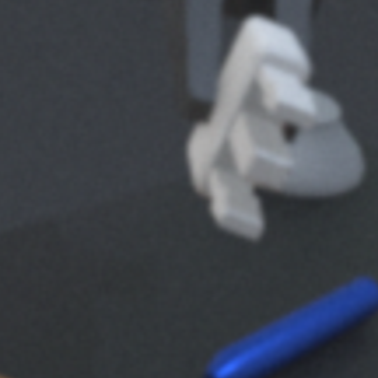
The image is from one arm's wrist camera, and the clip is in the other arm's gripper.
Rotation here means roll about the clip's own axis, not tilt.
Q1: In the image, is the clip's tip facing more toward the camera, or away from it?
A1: Toward
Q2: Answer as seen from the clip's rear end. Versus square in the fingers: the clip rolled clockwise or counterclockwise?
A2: Counterclockwise
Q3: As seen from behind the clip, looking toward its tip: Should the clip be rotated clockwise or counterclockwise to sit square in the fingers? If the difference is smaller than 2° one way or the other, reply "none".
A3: Clockwise
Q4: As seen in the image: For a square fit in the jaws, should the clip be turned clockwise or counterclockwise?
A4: Counterclockwise
